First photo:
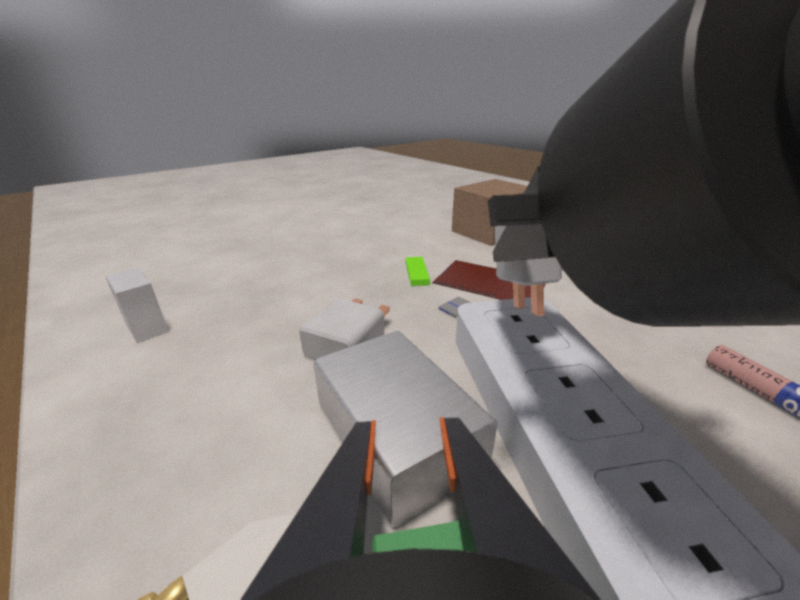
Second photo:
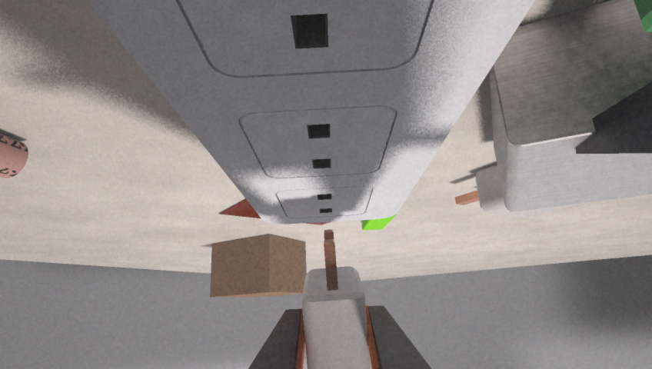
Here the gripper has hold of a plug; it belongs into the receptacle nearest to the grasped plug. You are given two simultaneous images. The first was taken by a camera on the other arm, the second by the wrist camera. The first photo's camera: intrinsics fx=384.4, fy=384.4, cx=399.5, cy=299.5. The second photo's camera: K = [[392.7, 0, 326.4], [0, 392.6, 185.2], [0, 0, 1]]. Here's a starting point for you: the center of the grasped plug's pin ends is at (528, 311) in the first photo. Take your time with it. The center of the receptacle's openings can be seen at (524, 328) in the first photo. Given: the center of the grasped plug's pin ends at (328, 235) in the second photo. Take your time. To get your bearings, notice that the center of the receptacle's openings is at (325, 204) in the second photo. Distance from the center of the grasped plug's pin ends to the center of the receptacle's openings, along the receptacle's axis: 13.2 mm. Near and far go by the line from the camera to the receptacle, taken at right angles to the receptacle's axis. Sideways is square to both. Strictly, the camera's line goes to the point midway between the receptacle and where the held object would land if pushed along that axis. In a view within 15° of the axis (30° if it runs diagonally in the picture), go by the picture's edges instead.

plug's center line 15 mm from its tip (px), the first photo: (527, 284)
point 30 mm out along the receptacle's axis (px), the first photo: (532, 282)
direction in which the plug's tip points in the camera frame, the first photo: [0.08, 0.98, 0.17]
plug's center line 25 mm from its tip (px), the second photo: (333, 297)
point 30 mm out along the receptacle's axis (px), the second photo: (329, 279)
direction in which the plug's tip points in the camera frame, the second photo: [-0.07, -1.00, -0.05]
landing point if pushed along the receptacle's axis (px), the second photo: (327, 202)
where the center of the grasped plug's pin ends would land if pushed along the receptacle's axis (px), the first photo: (524, 330)
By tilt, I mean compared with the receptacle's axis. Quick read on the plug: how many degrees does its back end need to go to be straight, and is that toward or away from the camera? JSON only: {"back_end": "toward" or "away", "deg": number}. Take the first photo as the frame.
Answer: {"back_end": "toward", "deg": 17}
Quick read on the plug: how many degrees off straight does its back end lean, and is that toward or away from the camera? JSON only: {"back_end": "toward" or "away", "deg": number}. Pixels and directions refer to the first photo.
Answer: {"back_end": "away", "deg": 17}
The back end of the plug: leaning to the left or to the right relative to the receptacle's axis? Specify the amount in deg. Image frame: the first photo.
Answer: 11° left
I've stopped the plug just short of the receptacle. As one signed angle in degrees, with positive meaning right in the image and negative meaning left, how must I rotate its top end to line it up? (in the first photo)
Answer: 11°
